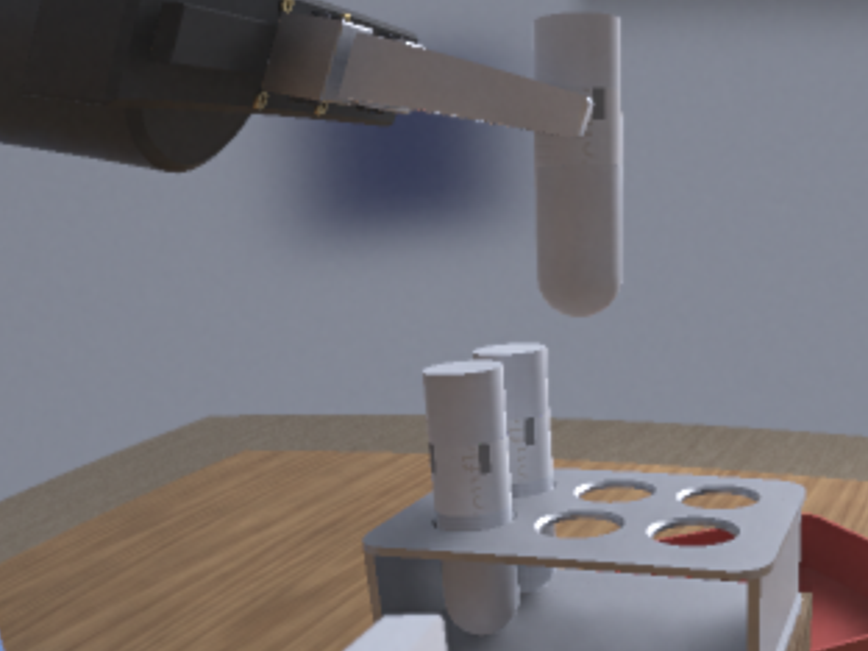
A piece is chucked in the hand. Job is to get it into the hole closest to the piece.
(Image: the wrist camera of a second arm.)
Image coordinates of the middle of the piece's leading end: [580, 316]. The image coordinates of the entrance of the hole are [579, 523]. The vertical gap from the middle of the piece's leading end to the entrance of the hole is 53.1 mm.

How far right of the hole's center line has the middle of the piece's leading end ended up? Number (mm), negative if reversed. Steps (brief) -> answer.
Tip at [580, 316], hole at [579, 523]
Gap along the axis ≈ 53.1 mm
Pushed straight in, it lands at [588, 521]
Its miss has a component of 8.8 px right
Scale that way ≈ 3.87 px/mm
Offset = 8.8 / 3.87 = 2.3 mm
=> 2.3

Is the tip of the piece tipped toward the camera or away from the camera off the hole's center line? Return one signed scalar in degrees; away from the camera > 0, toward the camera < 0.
-2

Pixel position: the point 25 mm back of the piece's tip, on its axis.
[578, 215]

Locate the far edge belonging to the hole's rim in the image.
[579, 511]
